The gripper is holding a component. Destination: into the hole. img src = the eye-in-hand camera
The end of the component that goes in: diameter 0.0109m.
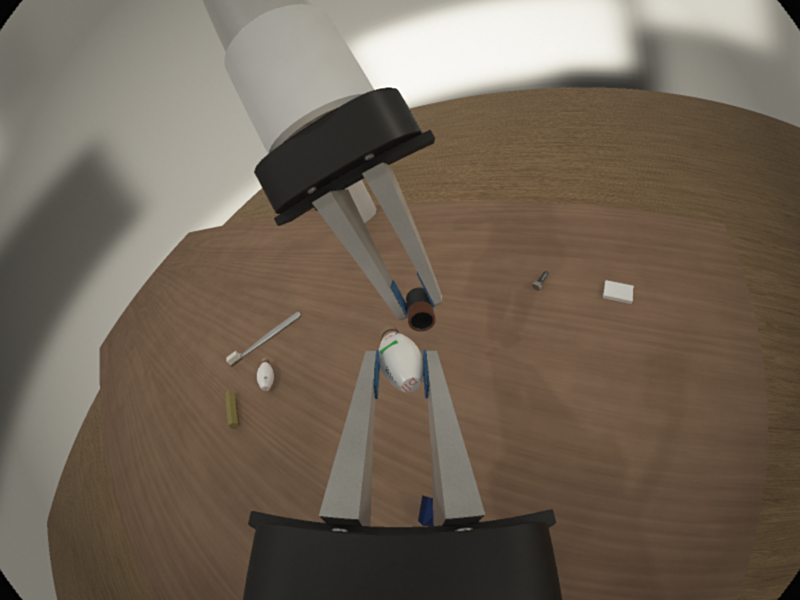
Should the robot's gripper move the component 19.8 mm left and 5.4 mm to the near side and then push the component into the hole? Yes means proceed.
No. That move goes the wrong way. Tilt the component's rear end 14 deg left and 5 deg to the far side, pivoting on its tip. Shift the component 19.8 mm right and 5.4 mm to the near side. Then guide it straight in.
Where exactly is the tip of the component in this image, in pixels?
[388, 332]
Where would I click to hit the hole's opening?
[421, 321]
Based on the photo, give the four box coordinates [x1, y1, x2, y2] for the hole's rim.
[411, 312, 432, 329]
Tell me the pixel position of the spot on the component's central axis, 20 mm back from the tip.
[397, 353]
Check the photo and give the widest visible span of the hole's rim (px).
21
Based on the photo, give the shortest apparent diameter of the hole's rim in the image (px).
16
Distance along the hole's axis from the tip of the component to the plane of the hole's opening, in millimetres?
1.9 mm
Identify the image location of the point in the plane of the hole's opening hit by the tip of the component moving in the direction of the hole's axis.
[388, 330]
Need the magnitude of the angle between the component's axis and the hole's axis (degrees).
15
